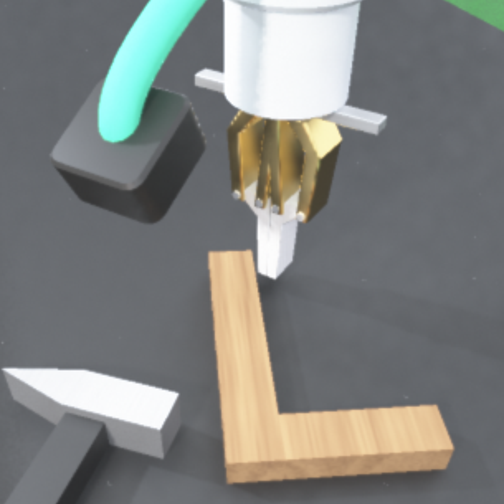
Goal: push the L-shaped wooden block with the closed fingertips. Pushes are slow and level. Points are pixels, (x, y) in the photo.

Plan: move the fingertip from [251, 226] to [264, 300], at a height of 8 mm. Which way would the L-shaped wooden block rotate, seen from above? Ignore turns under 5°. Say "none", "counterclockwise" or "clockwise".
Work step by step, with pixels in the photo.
In the photo, it goes mostly down.
The center of mass is at [276, 377].
The push's line passes through the center of mass.
Pushing down, through the center of mass, slides it with almost no turn.
Answer: none
